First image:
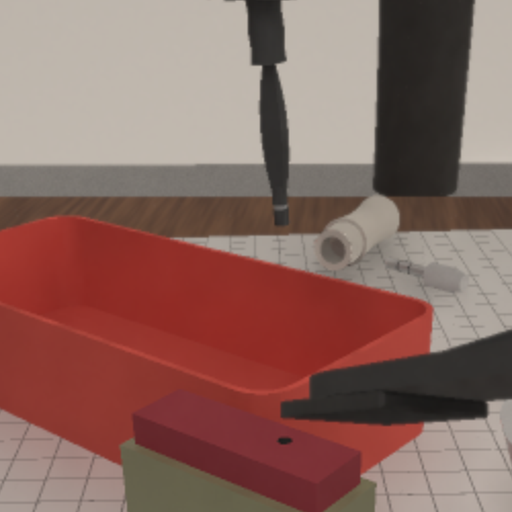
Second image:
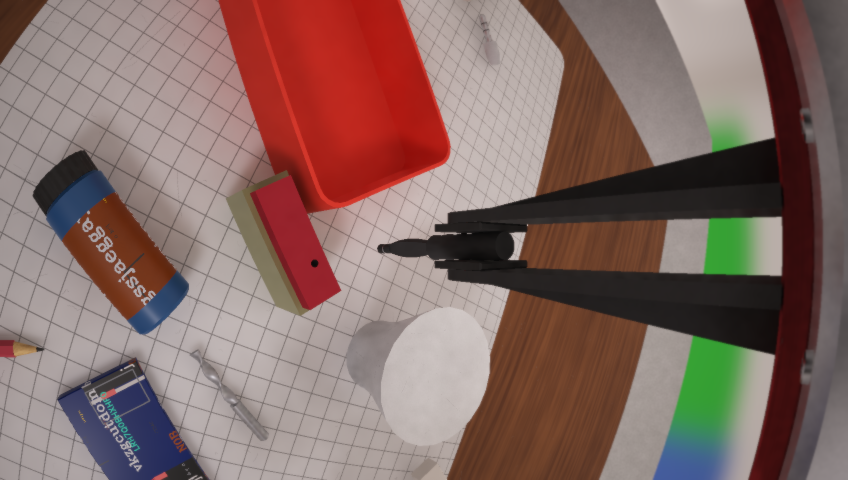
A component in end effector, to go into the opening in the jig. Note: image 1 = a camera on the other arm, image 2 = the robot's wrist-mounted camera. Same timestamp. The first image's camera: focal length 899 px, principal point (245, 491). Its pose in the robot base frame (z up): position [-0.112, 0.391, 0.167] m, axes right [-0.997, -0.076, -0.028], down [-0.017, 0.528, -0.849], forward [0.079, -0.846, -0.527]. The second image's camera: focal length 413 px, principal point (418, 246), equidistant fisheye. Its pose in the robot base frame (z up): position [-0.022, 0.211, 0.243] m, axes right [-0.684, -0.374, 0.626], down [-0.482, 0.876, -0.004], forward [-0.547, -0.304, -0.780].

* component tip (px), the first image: (282, 224)
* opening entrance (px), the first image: (284, 440)
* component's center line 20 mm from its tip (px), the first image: (275, 139)
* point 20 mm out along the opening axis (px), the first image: (284, 373)
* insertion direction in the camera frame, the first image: [0.03, 0.85, 0.53]
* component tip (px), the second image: (381, 248)
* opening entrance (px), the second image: (314, 263)
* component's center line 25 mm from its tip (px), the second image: (416, 247)
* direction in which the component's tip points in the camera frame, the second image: [-0.56, 0.02, 0.83]
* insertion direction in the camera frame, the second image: [-0.63, 0.00, 0.78]
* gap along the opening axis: 56.4 mm
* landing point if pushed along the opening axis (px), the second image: (320, 248)
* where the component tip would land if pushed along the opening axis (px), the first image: (283, 426)
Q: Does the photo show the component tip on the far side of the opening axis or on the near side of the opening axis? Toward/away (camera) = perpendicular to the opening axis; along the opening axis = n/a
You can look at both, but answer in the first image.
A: far side
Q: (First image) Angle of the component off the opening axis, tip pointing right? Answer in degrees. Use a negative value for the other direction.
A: 4
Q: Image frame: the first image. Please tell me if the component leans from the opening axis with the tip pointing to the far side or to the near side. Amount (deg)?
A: 1° to the far side
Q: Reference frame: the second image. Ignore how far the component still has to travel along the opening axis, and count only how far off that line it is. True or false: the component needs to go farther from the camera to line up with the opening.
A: False
